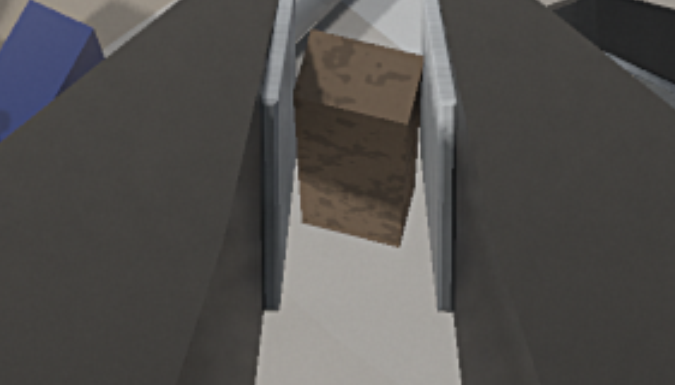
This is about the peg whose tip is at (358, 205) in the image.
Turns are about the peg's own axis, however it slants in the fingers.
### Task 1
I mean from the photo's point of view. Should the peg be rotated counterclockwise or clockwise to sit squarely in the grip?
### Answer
counterclockwise

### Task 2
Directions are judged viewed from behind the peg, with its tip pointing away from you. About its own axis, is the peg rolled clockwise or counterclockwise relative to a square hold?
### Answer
clockwise

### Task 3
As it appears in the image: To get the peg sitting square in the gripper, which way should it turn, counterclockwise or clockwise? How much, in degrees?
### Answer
14.3 deg counterclockwise
